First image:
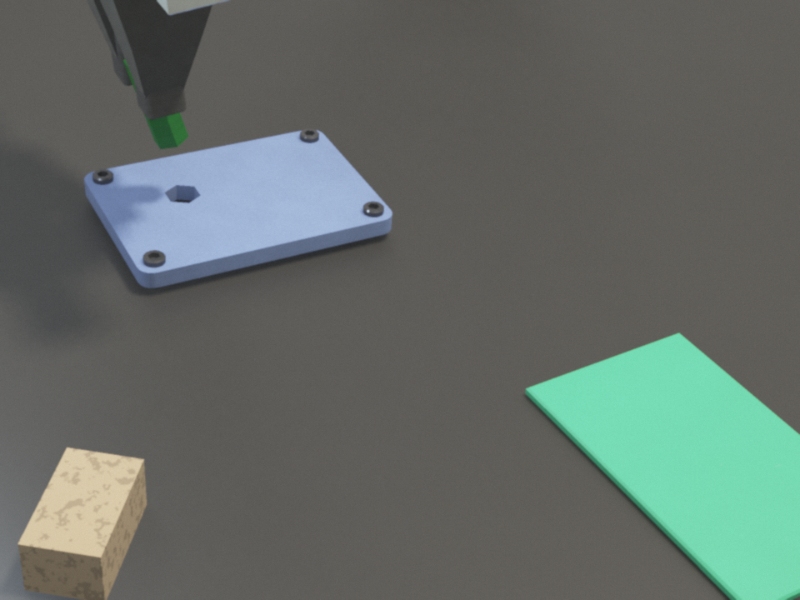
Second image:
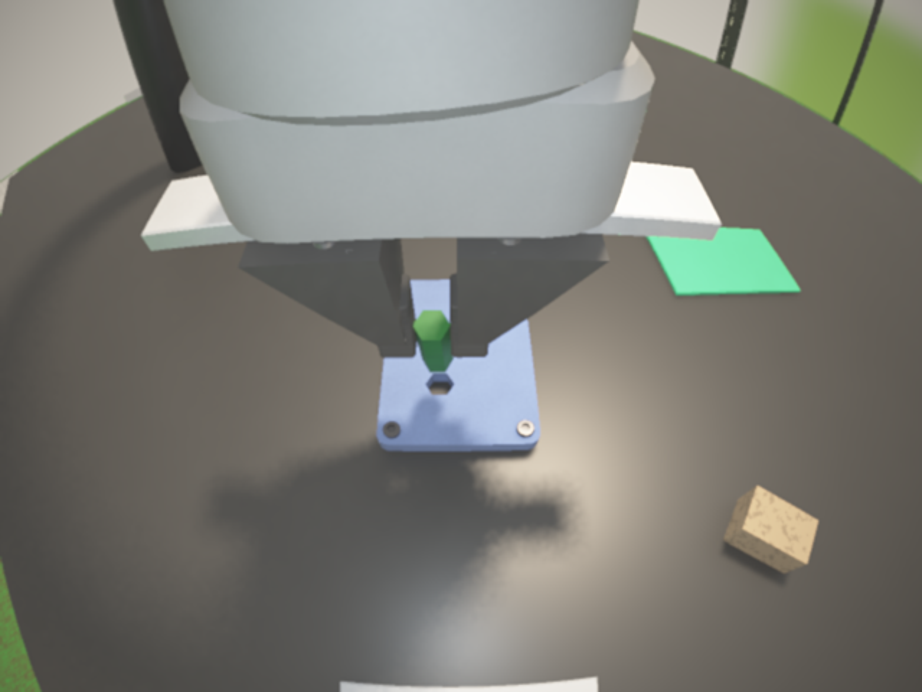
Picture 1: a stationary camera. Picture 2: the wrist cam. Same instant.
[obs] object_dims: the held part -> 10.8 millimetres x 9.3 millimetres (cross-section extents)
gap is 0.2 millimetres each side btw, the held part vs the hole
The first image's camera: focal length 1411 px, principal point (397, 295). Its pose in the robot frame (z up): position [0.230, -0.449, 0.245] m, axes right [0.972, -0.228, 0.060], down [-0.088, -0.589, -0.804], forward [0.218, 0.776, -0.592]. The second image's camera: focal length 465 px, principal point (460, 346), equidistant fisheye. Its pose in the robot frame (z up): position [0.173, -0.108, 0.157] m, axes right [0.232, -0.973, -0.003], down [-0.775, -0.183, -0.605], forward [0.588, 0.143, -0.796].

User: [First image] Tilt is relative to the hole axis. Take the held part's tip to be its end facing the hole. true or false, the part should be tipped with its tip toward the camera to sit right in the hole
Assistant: true

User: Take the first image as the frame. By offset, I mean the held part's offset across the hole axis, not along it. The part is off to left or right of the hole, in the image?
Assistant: Left

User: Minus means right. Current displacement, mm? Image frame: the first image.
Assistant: 2.7 mm

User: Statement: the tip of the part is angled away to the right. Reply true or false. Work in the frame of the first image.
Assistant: true

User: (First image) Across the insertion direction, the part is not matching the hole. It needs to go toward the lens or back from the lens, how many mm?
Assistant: Back from the lens, 1.1 mm.

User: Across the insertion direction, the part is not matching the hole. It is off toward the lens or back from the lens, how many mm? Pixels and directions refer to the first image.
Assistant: Toward the lens, 1.1 mm.

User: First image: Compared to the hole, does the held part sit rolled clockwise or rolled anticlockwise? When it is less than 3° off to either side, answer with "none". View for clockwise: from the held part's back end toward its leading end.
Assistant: none

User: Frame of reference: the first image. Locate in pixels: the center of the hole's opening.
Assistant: (182, 193)

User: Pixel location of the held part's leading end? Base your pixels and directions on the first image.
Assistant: (171, 138)

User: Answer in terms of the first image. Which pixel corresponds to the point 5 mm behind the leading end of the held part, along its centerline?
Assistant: (166, 125)

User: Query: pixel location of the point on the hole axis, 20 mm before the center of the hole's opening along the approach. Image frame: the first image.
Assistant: (180, 137)

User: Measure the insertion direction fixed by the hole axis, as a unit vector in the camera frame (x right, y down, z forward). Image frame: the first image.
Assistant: [-0.06, 0.80, 0.59]

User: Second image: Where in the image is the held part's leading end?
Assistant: (437, 359)

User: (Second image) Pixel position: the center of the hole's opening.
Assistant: (439, 384)

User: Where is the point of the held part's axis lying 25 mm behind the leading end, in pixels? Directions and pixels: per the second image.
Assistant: (432, 330)

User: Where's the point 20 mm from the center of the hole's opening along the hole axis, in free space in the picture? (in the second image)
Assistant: (437, 353)

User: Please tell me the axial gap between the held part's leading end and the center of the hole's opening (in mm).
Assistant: 20.3 mm

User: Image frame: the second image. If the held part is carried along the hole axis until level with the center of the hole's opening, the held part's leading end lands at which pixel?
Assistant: (440, 390)

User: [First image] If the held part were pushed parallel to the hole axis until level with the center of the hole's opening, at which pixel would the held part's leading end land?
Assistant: (173, 196)
